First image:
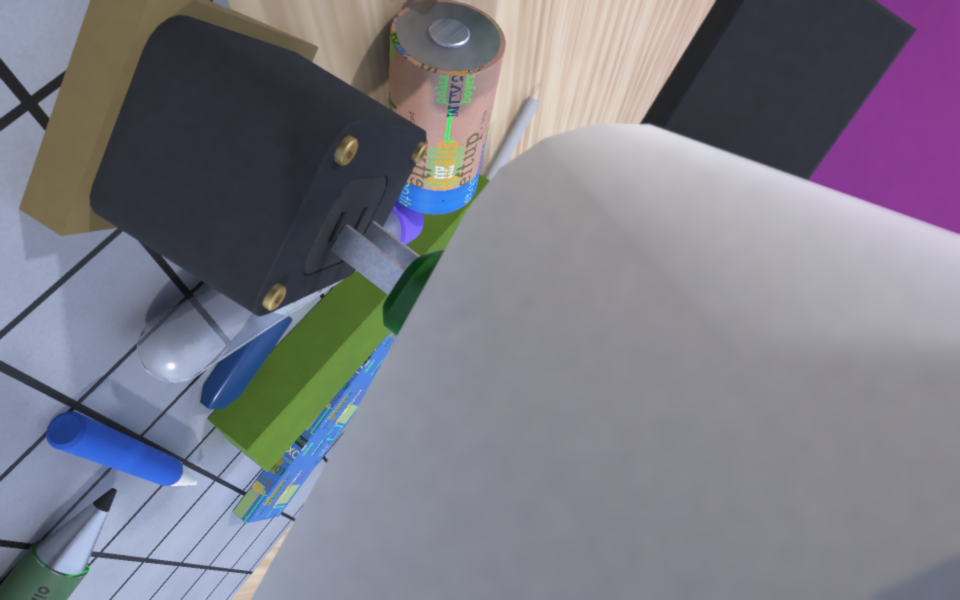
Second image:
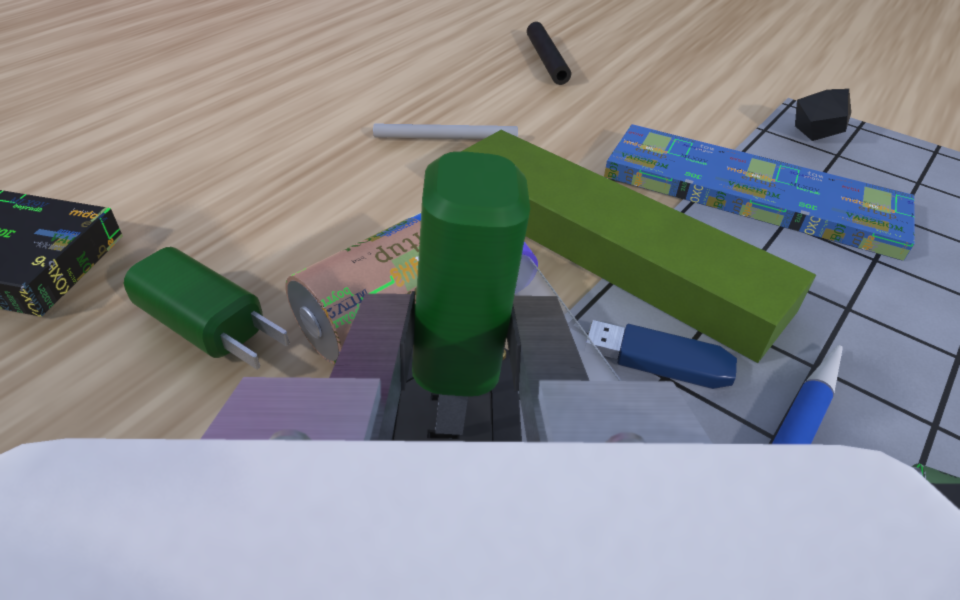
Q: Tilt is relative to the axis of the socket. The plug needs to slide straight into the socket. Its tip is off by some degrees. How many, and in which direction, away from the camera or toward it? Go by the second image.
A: 5 degrees, away from the camera.

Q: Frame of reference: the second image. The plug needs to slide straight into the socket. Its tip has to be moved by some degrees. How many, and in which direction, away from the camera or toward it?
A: 5 degrees, toward the camera.

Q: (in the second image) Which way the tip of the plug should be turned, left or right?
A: It should be turned to the right.

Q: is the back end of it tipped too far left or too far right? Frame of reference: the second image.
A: right

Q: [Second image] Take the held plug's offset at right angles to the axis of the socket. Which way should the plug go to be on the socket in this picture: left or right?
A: left

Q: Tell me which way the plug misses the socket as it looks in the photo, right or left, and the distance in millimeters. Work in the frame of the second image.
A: Right, 1 millimeter

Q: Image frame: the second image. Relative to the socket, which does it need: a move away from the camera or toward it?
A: away
